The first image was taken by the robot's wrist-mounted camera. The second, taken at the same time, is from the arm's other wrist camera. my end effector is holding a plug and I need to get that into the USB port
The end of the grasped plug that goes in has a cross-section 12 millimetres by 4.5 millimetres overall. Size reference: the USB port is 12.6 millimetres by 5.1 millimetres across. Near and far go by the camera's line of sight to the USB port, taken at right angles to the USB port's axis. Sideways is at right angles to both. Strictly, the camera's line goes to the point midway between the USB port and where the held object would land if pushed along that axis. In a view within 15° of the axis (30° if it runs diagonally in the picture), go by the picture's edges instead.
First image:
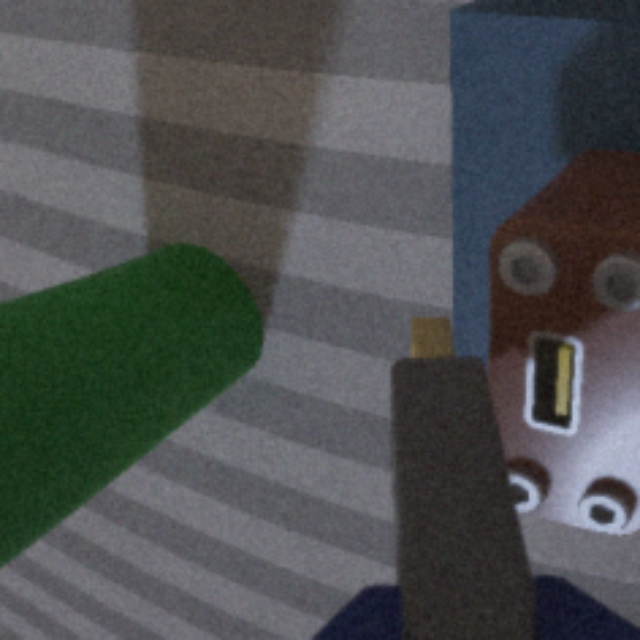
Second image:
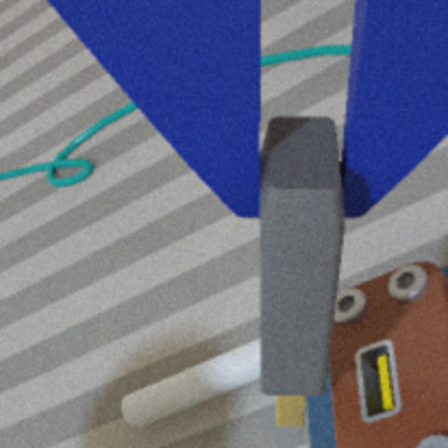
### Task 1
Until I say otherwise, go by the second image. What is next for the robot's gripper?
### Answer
Swing the plug's tail end 26 degrees toward the bottom of the picture and 20 degrees further from the camera, pivoting on its tip. Move the plug 0.012 m toward the top of the picture and 0.010 m nearer to the camera. Then push it straight in.
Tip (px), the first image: (429, 357)
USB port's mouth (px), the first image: (553, 383)
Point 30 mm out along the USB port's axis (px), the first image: (428, 533)
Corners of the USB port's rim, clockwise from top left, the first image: (535, 335), (576, 343), (571, 429), (531, 421)
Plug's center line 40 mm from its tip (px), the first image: (458, 583)
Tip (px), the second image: (289, 396)
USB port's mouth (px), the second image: (377, 380)
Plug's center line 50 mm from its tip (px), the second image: (301, 176)
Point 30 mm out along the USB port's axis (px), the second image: (281, 280)
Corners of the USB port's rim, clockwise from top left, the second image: (360, 353), (387, 343), (396, 408), (367, 418)
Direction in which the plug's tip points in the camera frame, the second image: [-0.01, 0.59, 0.81]
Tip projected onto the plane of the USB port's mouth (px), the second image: (296, 402)
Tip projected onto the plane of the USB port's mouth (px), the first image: (438, 349)
